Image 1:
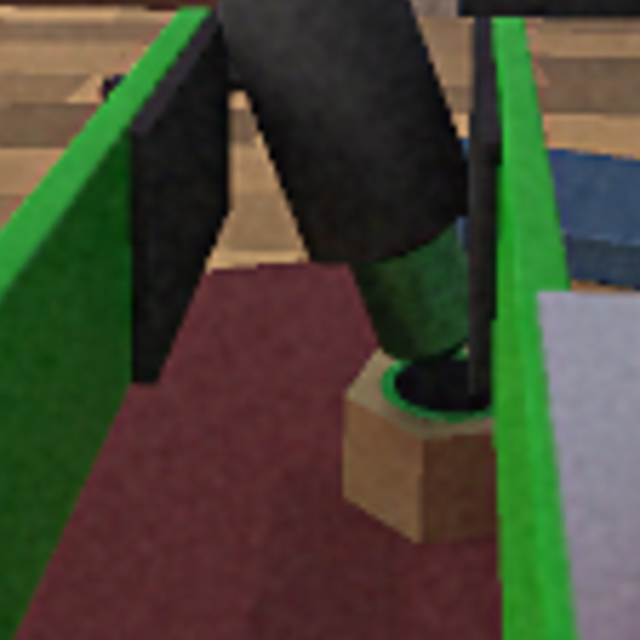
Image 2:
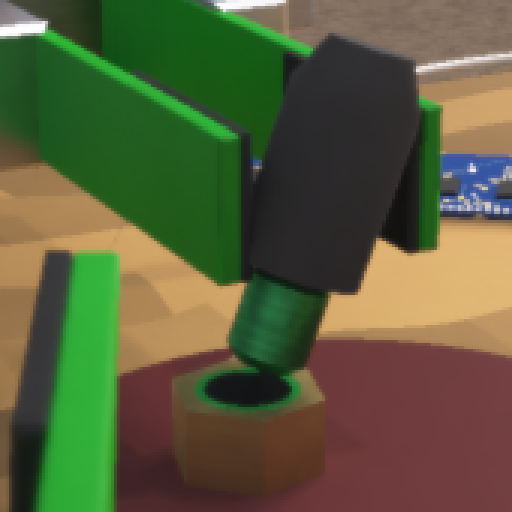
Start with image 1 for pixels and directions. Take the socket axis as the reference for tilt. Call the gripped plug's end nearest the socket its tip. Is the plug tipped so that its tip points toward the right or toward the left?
Its tip points toward the right.
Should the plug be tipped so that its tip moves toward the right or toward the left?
Its tip should move toward the left.
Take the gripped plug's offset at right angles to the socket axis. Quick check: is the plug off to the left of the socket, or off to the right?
It's off to the left.
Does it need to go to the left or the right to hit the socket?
right
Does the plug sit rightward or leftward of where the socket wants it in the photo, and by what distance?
Leftward, 2 mm
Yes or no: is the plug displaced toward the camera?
No
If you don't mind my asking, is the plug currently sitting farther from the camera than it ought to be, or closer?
farther
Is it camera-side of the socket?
No.
